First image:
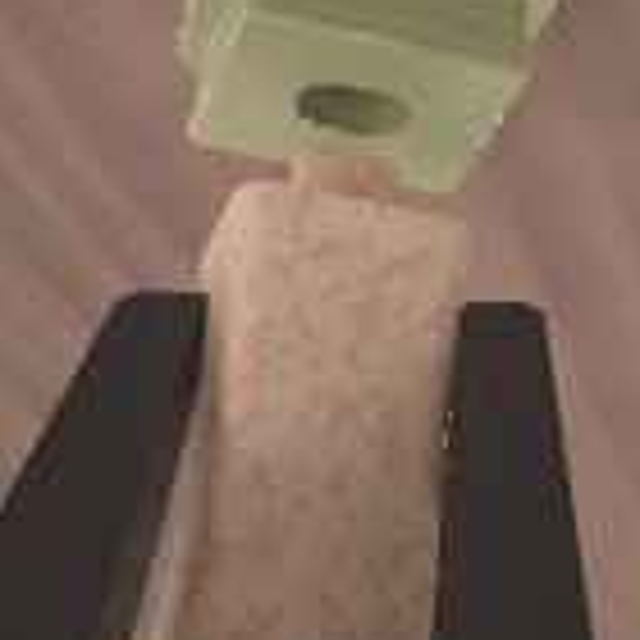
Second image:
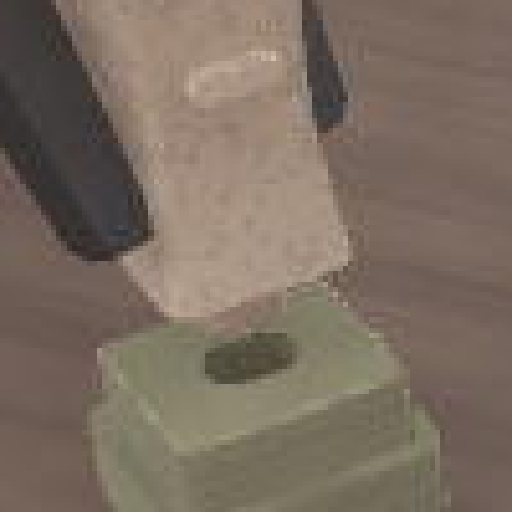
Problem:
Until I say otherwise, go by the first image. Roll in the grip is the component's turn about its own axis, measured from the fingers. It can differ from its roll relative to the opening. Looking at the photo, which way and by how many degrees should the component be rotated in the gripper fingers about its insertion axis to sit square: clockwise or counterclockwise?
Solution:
counterclockwise, 20°
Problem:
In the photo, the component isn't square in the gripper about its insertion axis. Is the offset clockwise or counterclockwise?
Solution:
Clockwise
